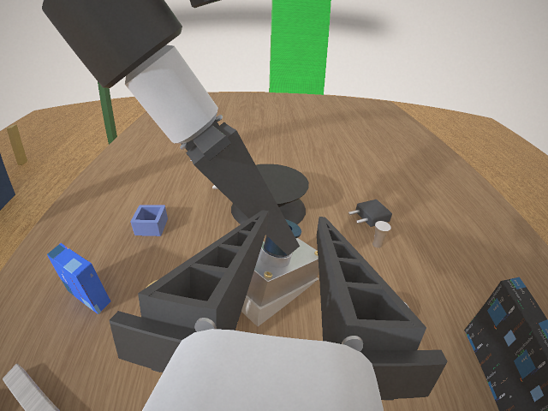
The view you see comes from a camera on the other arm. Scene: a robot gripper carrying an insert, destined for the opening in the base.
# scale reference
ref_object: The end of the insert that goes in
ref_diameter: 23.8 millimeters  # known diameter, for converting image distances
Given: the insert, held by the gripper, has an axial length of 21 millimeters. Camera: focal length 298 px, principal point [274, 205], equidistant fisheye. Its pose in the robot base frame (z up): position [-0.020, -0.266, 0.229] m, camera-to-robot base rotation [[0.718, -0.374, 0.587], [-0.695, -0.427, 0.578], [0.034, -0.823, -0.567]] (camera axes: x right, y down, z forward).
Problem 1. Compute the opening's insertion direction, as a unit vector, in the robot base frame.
[-0.28, 0.00, -0.96]

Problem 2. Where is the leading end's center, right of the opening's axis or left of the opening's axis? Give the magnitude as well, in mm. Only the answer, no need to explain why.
0 mm

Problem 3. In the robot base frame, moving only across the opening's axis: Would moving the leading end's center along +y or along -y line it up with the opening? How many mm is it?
0 mm

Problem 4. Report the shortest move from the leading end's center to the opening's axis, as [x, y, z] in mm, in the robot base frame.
[-0.1, -0.1, 0.0]

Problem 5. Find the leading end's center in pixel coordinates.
[277, 247]

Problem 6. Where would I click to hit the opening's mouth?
[276, 248]

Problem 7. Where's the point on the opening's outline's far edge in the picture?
[278, 242]

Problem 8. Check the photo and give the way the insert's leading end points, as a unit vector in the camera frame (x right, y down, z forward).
[-0.23, 0.89, 0.38]

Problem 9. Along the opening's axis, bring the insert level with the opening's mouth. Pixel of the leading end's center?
[276, 248]
